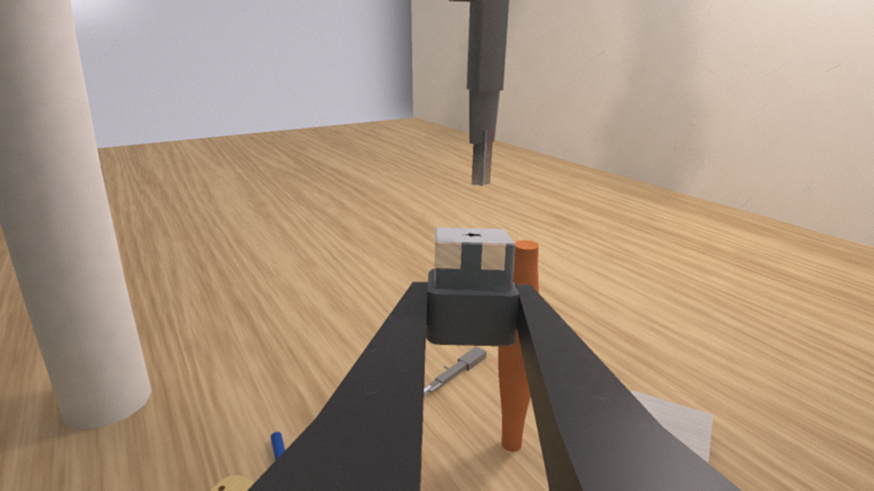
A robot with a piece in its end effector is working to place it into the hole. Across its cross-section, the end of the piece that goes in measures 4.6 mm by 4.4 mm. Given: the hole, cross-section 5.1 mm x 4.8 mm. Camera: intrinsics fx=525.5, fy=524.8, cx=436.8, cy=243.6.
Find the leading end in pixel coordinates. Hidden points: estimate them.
(479, 183)
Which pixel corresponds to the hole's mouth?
(473, 234)
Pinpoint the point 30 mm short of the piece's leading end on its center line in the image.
(487, 48)
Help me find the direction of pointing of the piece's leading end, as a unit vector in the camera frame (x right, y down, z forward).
[-0.02, 0.92, 0.40]
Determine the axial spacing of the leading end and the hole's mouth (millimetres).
11.9 mm
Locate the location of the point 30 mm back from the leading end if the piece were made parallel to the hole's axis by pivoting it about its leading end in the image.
(486, 49)
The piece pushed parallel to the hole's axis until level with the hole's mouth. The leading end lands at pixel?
(477, 233)
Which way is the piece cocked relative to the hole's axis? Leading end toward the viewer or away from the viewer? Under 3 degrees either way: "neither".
away
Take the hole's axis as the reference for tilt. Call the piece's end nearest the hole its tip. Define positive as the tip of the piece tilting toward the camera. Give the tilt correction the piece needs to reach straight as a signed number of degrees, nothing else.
11
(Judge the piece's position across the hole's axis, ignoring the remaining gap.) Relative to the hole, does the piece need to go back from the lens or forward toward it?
Forward toward the lens, 2.3 mm.
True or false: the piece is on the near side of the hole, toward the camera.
False
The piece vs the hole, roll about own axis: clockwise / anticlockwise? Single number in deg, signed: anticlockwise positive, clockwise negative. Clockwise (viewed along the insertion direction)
29
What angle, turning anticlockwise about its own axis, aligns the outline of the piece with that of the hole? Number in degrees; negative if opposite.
-29
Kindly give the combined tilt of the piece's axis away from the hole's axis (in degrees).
11 degrees
